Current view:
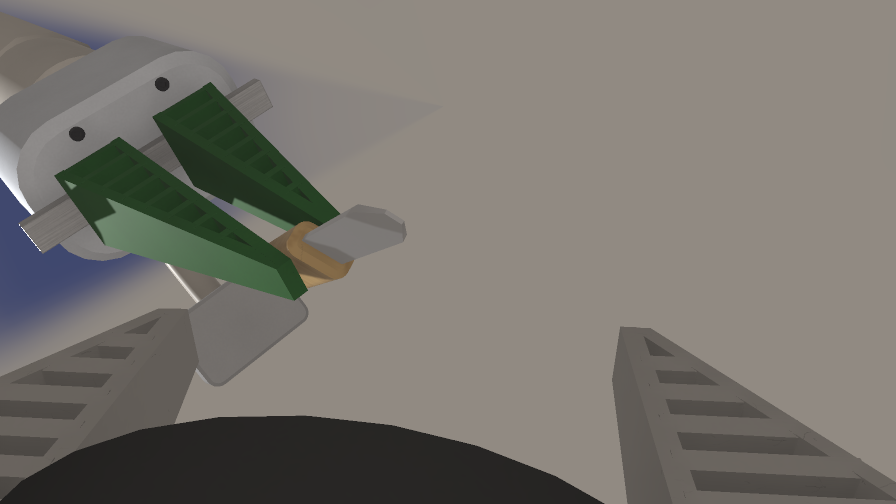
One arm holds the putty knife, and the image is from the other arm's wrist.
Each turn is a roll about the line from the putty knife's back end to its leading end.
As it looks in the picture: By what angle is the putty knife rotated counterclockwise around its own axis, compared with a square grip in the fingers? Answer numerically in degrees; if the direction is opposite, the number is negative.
23
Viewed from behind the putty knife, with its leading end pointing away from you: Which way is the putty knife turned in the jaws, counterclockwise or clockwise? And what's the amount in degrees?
clockwise, 23°
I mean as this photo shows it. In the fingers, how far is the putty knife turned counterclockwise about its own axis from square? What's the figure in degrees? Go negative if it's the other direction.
23
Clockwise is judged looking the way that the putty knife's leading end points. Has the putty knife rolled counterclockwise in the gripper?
no
